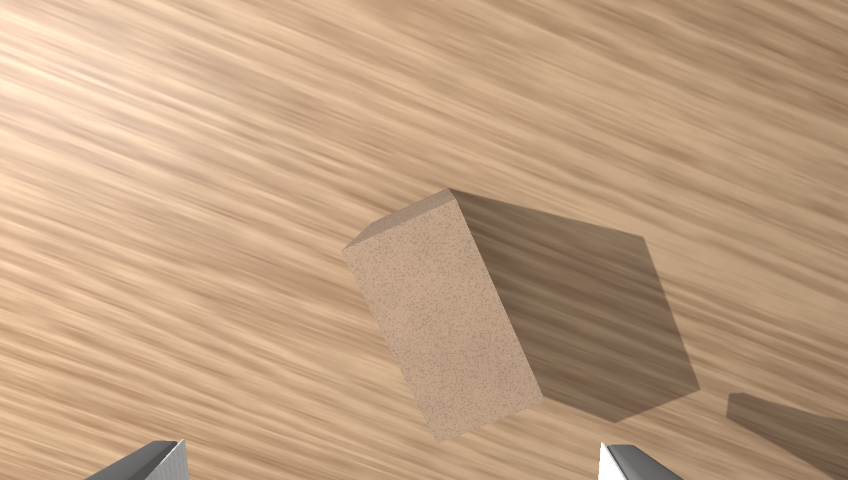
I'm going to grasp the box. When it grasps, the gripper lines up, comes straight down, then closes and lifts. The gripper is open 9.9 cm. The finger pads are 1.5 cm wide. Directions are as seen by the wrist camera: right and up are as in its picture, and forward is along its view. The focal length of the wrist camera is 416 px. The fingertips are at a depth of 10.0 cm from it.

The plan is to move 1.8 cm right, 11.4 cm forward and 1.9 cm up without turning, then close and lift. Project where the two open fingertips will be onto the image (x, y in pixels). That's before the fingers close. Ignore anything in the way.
(347, 308) and (540, 309)

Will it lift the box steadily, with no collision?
Yes

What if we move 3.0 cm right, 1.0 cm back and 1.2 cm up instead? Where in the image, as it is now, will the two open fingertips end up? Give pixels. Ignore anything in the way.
(298, 434) and (760, 438)

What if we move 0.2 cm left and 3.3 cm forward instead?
(239, 410) and (548, 412)
